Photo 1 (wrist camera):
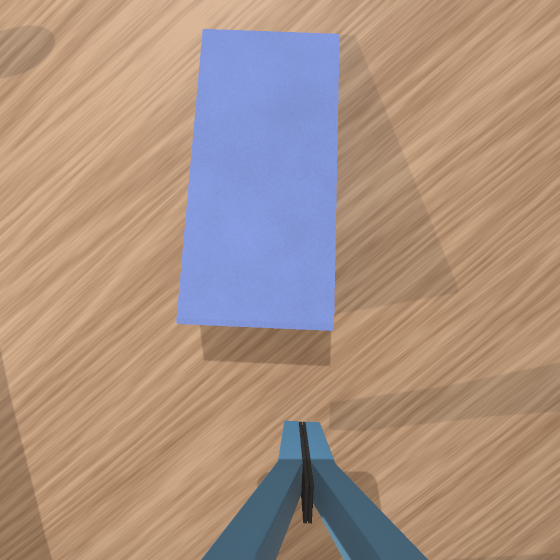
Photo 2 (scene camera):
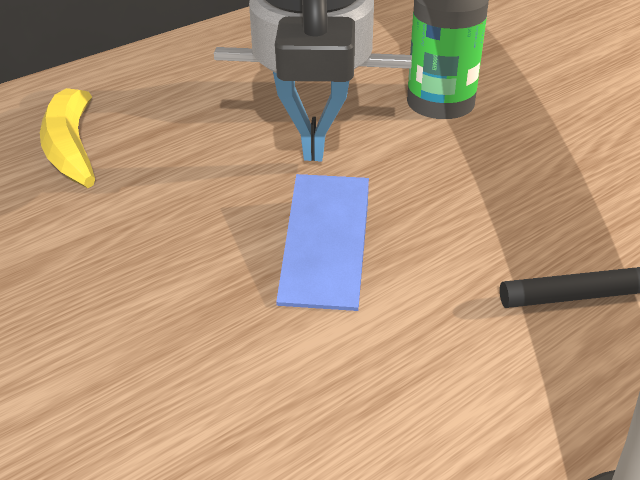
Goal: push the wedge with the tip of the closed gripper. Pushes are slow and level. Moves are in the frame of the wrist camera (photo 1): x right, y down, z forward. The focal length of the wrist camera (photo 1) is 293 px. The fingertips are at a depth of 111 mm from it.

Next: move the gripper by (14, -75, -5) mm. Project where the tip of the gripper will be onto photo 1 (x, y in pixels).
(340, 235)

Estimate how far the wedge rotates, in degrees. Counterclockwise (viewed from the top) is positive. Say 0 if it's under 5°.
22

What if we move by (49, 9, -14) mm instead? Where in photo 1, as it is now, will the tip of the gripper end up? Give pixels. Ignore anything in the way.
(452, 485)

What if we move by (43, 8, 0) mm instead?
(416, 457)

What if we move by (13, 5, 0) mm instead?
(334, 450)
